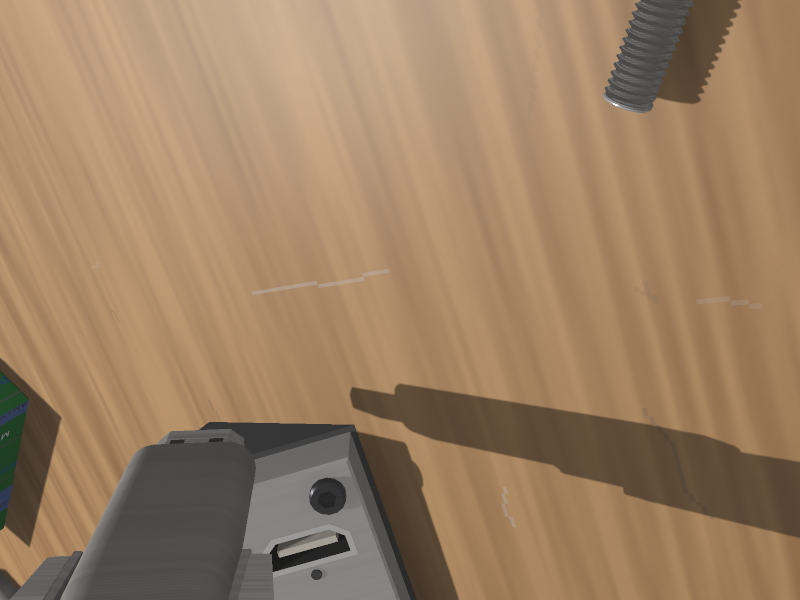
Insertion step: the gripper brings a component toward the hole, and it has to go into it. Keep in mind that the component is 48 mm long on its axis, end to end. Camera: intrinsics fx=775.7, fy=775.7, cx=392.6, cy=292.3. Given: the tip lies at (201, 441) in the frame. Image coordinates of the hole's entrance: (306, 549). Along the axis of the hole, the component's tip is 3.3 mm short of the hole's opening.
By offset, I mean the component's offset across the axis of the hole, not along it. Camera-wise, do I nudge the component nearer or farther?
farther
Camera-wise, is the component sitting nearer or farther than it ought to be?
nearer
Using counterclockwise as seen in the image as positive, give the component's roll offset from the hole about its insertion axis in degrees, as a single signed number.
-17
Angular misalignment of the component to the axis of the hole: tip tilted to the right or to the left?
Left
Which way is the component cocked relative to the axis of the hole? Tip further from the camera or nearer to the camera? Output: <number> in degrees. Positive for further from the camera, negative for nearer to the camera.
+2
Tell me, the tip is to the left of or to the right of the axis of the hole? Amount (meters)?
0.023 m left
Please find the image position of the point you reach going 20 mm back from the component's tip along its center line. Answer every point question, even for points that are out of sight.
(180, 505)
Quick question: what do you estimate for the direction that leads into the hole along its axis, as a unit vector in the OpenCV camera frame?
[-0.02, -0.28, 0.96]
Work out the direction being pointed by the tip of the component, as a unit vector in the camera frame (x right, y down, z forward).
[-0.09, -0.27, 0.96]
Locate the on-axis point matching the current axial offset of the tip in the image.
(305, 560)
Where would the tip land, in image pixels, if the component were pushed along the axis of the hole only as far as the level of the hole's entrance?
(205, 432)
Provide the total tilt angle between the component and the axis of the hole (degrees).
4
